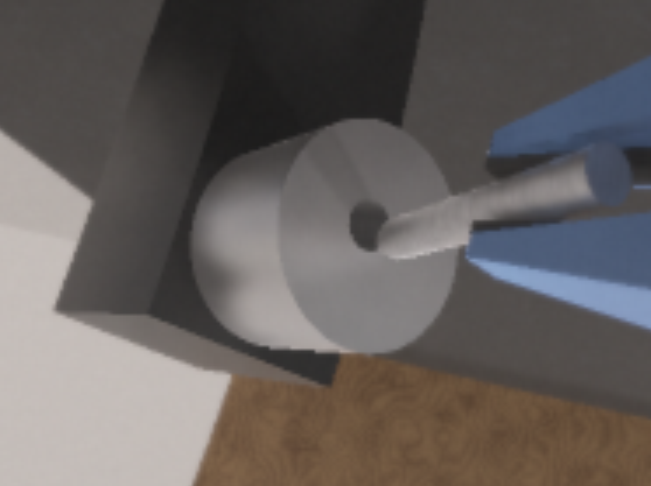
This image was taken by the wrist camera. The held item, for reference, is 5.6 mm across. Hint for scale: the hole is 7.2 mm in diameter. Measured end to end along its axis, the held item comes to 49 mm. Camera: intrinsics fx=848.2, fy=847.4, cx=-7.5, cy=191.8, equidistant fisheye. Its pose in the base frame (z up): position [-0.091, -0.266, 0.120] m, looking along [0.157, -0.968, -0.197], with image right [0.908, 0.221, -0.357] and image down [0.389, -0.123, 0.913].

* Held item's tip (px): x=387, y=241
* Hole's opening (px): x=369, y=225
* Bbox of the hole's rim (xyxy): [349, 198, 389, 251]
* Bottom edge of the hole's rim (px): x=372, y=251
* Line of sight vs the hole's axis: 38°
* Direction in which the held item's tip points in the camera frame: [0.03, 0.17, 0.98]

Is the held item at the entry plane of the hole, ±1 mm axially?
Yes
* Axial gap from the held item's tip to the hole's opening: 0.6 mm
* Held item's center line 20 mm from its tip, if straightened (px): x=489, y=228
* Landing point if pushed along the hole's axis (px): x=384, y=241

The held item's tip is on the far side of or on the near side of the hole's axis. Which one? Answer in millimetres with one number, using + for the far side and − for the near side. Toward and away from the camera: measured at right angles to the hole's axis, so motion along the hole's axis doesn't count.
+2.3

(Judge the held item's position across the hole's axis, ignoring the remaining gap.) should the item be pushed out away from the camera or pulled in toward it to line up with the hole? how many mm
pulled in toward the camera, 2.3 mm

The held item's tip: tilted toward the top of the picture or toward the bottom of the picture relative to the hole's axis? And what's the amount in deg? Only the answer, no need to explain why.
4° down

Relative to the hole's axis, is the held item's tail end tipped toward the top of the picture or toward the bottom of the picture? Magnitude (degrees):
4° up

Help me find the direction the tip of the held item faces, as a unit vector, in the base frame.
[0.25, -0.97, -0.05]

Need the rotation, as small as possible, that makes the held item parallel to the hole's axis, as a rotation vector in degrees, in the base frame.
[-3, 0, -14]

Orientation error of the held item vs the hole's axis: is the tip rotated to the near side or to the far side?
Far side

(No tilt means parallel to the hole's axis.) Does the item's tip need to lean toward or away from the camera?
It needs to lean toward the camera.

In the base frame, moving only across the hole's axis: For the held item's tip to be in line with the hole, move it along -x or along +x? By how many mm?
3.2 mm -x
